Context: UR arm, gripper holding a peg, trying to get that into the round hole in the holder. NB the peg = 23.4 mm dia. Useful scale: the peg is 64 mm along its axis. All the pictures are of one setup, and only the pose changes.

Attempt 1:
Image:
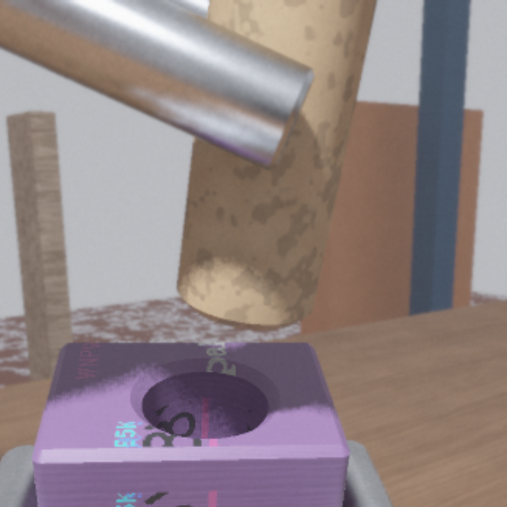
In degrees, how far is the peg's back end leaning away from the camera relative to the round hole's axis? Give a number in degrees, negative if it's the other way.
3
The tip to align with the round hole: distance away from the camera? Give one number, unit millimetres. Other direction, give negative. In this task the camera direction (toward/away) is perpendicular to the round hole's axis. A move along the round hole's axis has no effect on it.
1.8
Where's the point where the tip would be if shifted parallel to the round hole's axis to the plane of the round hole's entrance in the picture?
(238, 401)

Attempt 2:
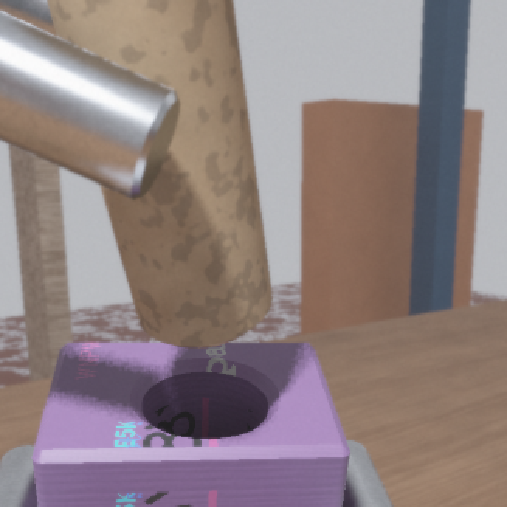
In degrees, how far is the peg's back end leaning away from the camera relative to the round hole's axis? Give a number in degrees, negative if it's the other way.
-10
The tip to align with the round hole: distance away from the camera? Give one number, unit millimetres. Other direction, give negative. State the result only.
-0.1
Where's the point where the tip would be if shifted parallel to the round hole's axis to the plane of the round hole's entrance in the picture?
(205, 394)

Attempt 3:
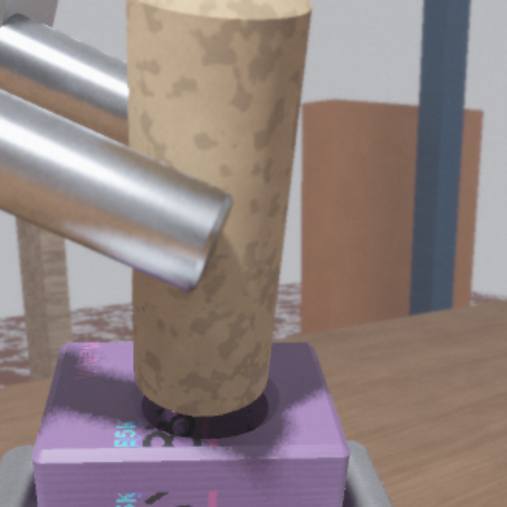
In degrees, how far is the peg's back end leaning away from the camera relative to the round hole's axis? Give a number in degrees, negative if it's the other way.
-7
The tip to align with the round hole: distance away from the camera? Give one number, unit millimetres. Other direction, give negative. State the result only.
3.9
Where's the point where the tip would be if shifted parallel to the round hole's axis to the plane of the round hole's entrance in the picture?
(200, 406)

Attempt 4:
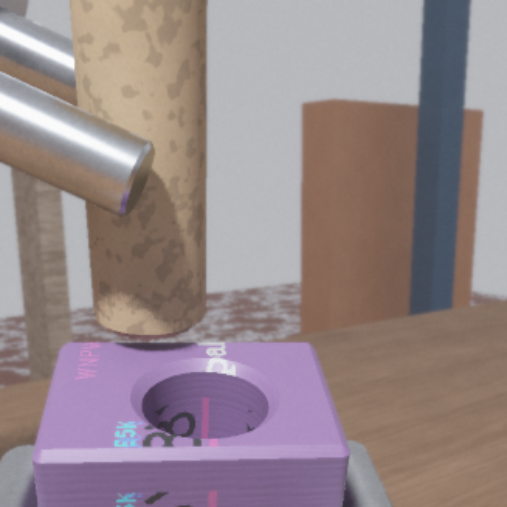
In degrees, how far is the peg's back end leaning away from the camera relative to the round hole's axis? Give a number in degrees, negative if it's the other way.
1
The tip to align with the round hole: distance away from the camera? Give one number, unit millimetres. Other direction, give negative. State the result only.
-26.1
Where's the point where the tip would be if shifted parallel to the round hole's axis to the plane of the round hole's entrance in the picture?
(151, 329)

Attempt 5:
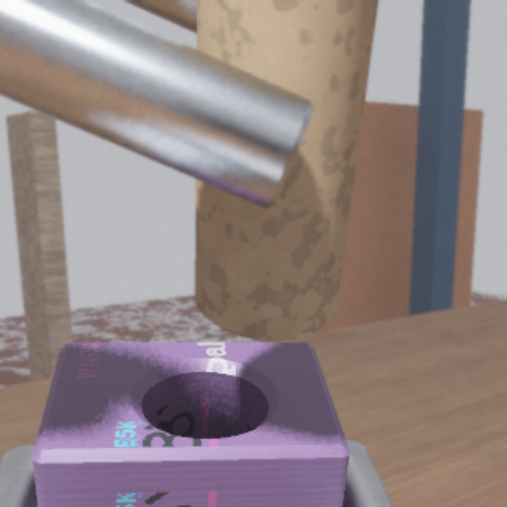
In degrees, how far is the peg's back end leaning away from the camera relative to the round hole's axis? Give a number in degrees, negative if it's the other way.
-3
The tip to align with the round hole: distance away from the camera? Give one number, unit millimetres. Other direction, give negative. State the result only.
5.6
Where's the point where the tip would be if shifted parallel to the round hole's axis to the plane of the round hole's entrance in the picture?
(258, 414)
